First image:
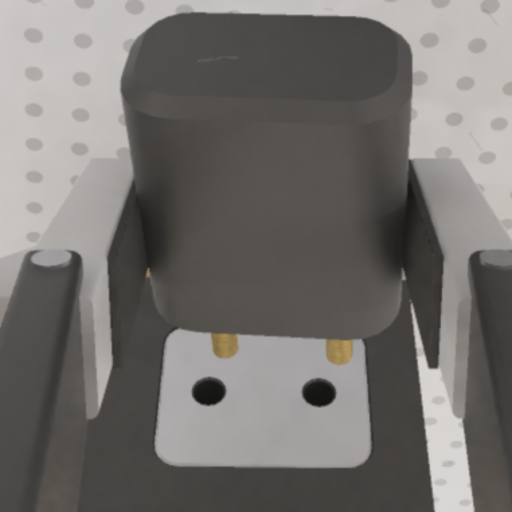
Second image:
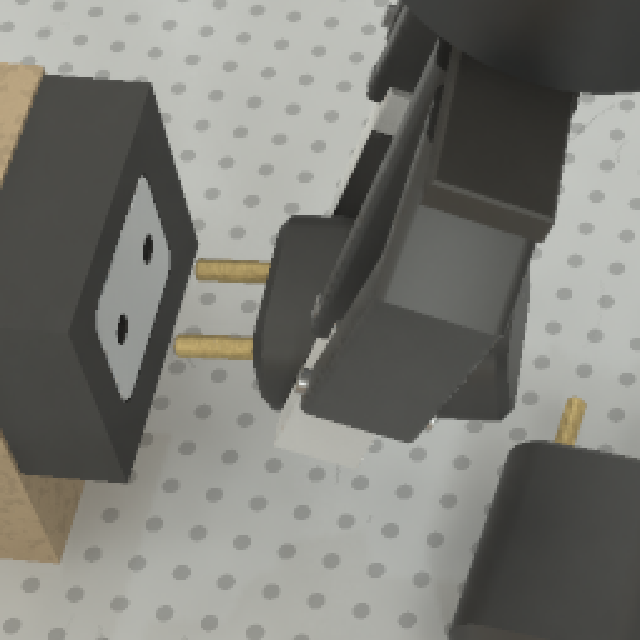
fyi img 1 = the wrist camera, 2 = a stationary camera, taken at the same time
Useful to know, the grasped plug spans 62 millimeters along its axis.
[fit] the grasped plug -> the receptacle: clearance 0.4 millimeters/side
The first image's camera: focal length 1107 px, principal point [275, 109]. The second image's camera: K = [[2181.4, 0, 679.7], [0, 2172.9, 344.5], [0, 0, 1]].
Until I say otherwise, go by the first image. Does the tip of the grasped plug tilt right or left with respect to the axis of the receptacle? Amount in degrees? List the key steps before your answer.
Tip at [282, 353]
50 mm back along its center line: [270, 126]
If it were straight, that would be at [288, 126]
The difference has a component of 17.6 px left
At about 7.26 px/mm, that's 17.6 / 7.26 = 2.4 mm
Its back end leans asin(2.4 / 50) = 3° that way, so its tip points right
=> Right, 3°
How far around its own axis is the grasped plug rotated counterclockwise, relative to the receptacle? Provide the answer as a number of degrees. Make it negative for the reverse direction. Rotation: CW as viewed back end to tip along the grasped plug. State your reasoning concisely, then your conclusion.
Across its tip, its midline runs from [213, 349] to [351, 356]
Matched to the receptacle, that would run from [212, 354] to [351, 351]
So it's rolled about 5° clockwise
=> -5
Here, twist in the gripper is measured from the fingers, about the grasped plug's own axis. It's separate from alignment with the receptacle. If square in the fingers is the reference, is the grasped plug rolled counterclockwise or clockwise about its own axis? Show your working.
Across its tip, its midline runs from [213, 349] to [351, 356]
Square in the fingers, that would run from [212, 354] to [351, 351]
So it's rolled about 5° clockwise
=> Clockwise
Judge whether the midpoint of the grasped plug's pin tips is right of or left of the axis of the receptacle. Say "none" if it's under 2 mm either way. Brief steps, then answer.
Tip at [282, 353], receptacle at [264, 391]
Gap along the axis ≈ 10.5 mm
Pushed straight in, it lands at [281, 391]
Its miss has a component of 17.2 px right
Scale that way ≈ 5.79 px/mm
Offset = 17.2 / 5.79 = 3.0 mm
=> Right
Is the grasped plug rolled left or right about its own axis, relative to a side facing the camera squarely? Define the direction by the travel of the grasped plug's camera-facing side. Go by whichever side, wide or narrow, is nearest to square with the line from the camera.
Left
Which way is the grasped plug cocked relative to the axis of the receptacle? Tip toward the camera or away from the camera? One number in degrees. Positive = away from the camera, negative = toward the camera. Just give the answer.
0
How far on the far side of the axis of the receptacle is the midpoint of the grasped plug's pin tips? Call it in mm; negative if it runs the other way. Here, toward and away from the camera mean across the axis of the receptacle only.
0.2
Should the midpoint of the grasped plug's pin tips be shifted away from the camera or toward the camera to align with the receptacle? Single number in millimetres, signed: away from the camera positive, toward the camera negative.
-0.2
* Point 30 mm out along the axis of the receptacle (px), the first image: [265, 275]
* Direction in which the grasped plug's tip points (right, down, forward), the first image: [0.04, 0.77, 0.64]
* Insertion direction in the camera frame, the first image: [-0.01, 0.77, 0.64]
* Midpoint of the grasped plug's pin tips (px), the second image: [186, 306]
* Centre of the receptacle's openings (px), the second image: [135, 288]
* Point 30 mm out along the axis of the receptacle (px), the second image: [292, 302]
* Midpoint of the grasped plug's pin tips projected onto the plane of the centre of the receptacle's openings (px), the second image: [131, 301]
